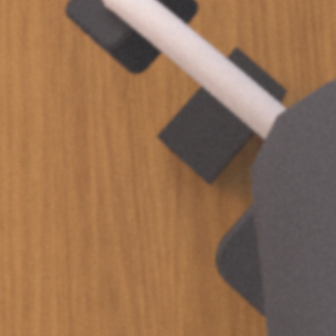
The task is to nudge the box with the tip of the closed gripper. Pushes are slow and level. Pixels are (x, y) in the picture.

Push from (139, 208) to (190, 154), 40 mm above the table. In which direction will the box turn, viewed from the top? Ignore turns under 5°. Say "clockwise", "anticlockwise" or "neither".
neither
